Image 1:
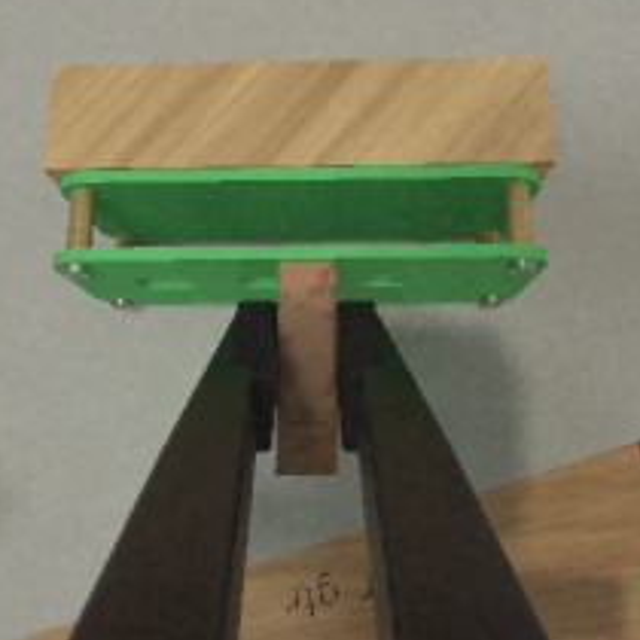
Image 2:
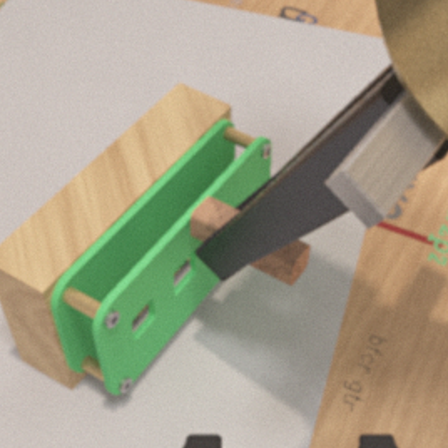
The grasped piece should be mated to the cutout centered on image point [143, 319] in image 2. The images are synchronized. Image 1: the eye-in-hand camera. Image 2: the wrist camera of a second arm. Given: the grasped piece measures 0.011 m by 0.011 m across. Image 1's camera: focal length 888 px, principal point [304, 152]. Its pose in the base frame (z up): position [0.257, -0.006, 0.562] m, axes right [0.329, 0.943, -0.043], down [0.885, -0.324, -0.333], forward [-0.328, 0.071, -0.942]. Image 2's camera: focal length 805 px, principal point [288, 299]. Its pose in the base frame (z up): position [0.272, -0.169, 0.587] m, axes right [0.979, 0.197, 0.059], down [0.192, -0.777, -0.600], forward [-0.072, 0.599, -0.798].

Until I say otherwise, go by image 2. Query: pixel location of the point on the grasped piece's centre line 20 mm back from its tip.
[253, 242]
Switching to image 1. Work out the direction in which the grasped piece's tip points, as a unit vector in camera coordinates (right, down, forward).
[0.00, -0.94, 0.33]
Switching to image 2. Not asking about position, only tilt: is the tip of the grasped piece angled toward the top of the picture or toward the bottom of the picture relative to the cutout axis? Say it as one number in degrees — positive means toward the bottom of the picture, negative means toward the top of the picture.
0.0
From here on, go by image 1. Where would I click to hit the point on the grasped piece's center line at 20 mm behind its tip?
[306, 375]
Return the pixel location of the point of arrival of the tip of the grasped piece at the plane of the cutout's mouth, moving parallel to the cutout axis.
[306, 260]
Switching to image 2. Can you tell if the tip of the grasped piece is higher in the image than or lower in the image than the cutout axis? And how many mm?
37.5 mm higher
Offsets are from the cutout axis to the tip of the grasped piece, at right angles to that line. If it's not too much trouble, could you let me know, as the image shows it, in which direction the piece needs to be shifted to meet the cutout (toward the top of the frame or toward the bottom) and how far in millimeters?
Toward the bottom of the frame, 37.5 mm
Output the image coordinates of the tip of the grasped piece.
[200, 216]
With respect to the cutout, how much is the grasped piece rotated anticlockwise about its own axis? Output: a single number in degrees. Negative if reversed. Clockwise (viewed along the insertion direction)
-2.5
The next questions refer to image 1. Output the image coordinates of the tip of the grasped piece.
[306, 266]
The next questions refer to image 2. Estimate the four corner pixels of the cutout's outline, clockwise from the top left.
[153, 296], [155, 317], [134, 341], [131, 321]
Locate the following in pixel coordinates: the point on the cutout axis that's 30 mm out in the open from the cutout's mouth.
[222, 362]
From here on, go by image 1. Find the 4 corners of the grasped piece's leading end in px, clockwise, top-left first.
[276, 260], [336, 260], [334, 272], [278, 272]
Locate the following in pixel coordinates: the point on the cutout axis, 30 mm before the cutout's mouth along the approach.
[156, 430]
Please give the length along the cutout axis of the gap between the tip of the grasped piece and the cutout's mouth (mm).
1.2
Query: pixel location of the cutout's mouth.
[164, 283]
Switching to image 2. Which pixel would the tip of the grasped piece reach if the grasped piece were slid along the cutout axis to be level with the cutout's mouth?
[197, 214]
